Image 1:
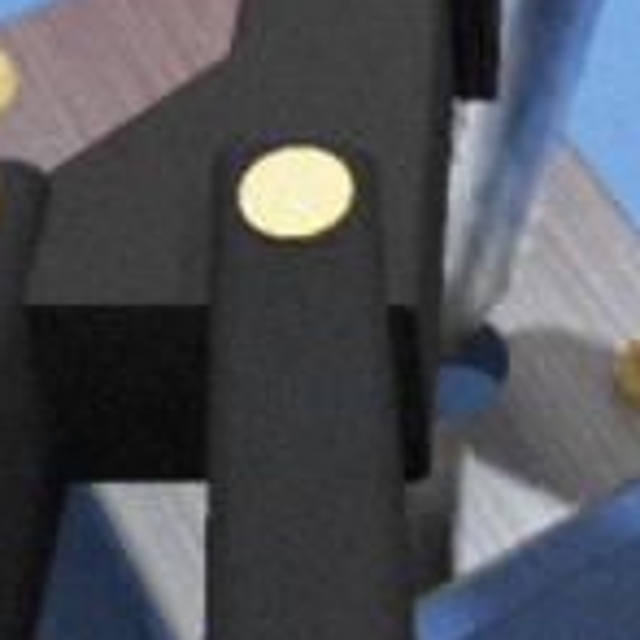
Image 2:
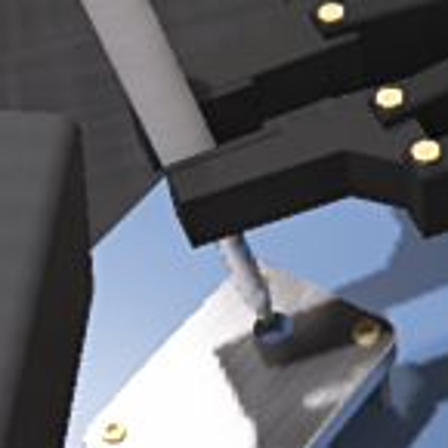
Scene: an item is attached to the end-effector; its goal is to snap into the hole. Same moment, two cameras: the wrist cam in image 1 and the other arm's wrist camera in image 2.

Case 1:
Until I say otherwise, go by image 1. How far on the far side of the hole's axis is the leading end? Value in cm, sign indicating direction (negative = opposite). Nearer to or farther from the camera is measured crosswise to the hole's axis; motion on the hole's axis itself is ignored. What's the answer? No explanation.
0.02
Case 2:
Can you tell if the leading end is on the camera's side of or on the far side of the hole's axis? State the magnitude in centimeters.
0.02 cm to the far side
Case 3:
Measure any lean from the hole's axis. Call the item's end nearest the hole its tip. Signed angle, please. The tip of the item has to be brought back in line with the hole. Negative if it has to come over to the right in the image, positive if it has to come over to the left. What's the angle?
-14°
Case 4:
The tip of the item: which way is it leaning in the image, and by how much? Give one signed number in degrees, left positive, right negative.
14°
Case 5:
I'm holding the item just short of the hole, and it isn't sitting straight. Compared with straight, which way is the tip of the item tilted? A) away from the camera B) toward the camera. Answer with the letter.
B
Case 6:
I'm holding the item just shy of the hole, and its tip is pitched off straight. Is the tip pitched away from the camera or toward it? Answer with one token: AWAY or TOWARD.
TOWARD
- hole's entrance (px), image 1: (446, 362)
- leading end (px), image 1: (446, 356)
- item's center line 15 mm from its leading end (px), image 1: (497, 185)
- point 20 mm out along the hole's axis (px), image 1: (433, 164)
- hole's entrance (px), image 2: (272, 327)
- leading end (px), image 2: (271, 326)
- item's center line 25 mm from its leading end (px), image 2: (226, 233)
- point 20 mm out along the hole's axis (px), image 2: (261, 261)
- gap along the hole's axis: 0.03 cm
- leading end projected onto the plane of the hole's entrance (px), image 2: (271, 327)
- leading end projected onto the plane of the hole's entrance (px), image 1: (446, 359)
